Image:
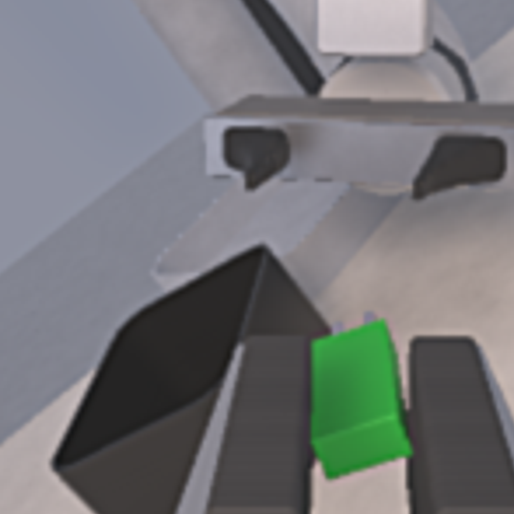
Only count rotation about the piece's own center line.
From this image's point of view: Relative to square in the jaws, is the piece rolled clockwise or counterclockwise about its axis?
counterclockwise
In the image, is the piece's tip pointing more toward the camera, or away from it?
away
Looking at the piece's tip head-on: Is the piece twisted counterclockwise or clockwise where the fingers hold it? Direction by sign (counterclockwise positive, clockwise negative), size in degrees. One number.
-19
